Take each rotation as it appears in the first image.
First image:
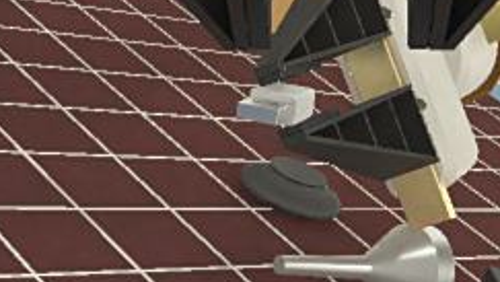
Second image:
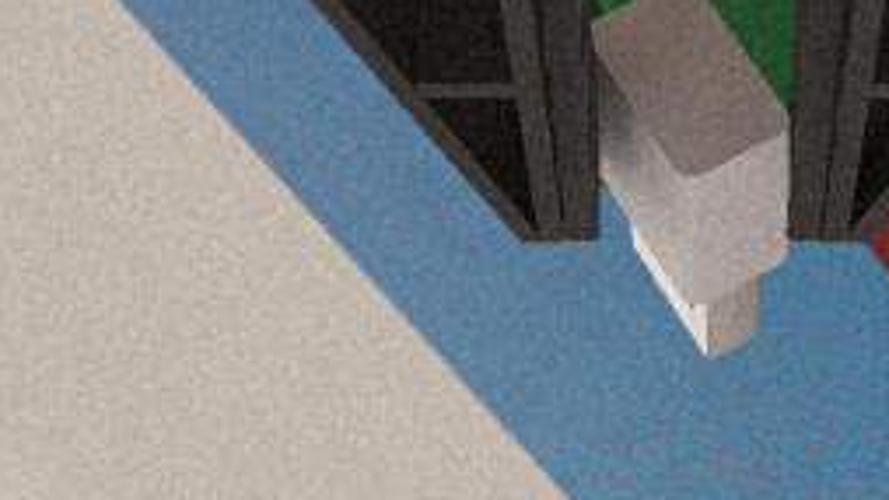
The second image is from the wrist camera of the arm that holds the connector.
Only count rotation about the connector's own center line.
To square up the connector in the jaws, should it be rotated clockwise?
No
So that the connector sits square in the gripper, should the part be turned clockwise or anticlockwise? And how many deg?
Anticlockwise, 30.1 degrees
